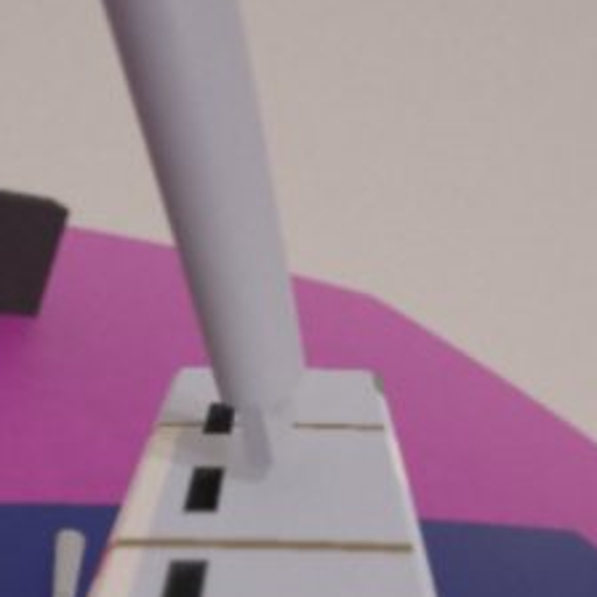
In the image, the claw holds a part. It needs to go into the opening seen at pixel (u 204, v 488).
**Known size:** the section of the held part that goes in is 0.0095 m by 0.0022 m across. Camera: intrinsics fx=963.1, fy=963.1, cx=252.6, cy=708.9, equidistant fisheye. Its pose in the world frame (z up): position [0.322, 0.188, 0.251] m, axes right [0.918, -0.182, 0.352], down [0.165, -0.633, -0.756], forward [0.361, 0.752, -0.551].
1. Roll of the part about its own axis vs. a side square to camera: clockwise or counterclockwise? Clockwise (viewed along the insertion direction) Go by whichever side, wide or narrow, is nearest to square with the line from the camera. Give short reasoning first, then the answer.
Across its tip, its midline runs from [263, 439] to [286, 438]
Square to the camera, that would run from [263, 441] to [286, 436]
So it's rolled about 19° clockwise
=> clockwise

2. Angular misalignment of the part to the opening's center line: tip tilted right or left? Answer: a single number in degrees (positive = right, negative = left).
12

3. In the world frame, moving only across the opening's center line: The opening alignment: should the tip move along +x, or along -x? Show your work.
Move right ≈ -6.2 mm, along [0.92, -0.17, 0.35]
Move to the far side ≈ -4.4 mm, along [0.18, 0.98, 0.00]
x: -6.2 × 0.92 + -4.4 × 0.18 = -6.5 mm
=> -x

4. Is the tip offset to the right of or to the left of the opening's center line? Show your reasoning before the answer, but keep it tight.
Tip at [274, 439], opening at [204, 488]
Gap along the axis ≈ 2.9 mm
Pushed straight in, it lands at [274, 468]
Its miss has a component of 69.8 px right
Scale that way ≈ 11.32 px/mm
Offset = 69.8 / 11.32 = 6.2 mm
=> right

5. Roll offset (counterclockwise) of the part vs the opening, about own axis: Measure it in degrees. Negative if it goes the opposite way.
-13

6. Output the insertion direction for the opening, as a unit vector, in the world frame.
[0.35, -0.06, -0.94]

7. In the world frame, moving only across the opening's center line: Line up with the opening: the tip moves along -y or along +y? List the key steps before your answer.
Move right ≈ -6.2 mm, along [0.92, -0.17, 0.35]
Move to the far side ≈ -4.4 mm, along [0.18, 0.98, 0.00]
y: -6.2 × -0.17 + -4.4 × 0.98 = -3.3 mm
=> -y

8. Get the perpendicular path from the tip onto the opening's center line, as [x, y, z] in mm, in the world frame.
[-6.5, -3.3, -2.2]

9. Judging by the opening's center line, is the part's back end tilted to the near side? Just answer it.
yes

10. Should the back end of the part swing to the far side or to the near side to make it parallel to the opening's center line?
far side

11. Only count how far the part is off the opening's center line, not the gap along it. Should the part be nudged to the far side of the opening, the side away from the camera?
No

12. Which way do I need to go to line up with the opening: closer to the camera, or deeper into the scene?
Closer to the camera.
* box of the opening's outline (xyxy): [181, 466, 225, 513]
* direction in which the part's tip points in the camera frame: [0.20, 0.71, 0.67]
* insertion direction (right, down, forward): [0.00, 0.80, 0.59]
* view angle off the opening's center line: 67 degrees
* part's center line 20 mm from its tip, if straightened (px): [276, 217]
